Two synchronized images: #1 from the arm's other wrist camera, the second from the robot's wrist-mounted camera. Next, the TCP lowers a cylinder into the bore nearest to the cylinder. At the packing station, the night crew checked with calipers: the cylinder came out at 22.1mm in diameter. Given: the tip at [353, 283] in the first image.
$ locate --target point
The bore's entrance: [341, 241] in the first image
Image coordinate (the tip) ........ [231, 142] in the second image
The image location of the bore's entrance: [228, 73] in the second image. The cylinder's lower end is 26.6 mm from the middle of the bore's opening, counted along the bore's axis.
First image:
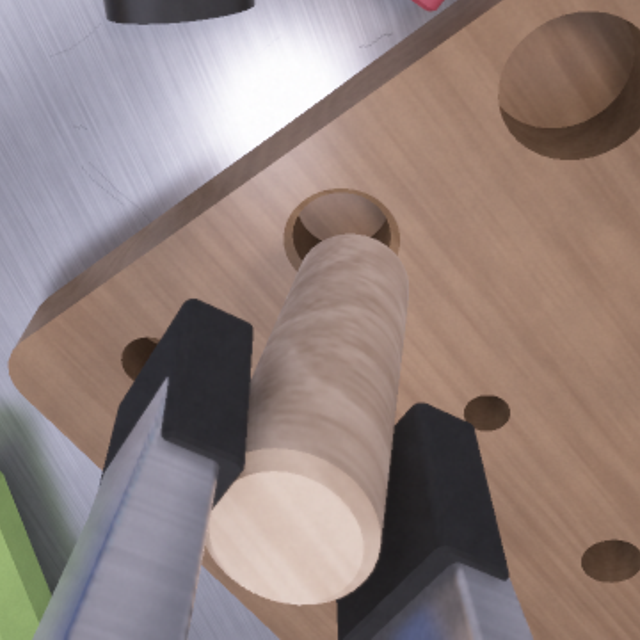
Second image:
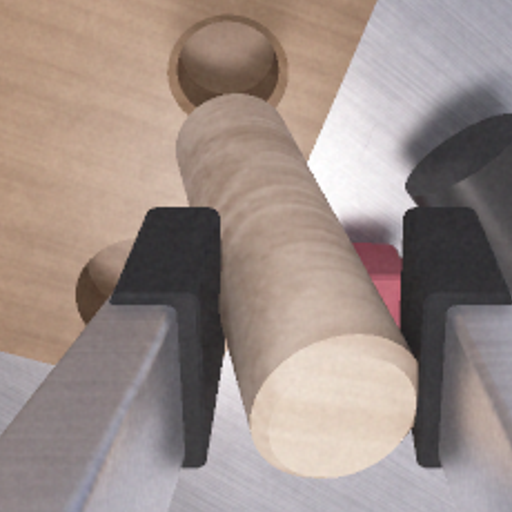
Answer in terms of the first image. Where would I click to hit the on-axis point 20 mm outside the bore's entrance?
[339, 286]

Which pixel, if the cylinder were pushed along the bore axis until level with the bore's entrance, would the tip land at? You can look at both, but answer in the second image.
[229, 97]

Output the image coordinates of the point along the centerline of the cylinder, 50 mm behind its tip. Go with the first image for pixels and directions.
[317, 415]

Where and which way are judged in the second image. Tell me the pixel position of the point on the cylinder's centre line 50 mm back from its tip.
[290, 288]

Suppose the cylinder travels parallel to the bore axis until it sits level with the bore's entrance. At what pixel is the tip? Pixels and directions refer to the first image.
[354, 222]

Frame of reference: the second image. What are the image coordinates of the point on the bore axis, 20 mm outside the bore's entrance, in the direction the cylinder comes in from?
[229, 104]

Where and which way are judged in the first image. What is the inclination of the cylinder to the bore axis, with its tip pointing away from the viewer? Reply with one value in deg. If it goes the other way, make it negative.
8

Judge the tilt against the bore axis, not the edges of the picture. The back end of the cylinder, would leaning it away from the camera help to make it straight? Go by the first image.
Yes

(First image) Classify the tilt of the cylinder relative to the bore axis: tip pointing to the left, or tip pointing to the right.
right

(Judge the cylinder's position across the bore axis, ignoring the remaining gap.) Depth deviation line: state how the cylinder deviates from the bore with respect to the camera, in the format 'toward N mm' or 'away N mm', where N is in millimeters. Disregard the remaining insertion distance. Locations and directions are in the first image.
toward 4.8 mm

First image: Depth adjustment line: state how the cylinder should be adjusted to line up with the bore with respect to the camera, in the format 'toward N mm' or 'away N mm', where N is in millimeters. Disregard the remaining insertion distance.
away 4.8 mm

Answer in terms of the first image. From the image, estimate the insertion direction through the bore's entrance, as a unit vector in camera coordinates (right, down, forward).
[0.12, -0.44, 0.89]
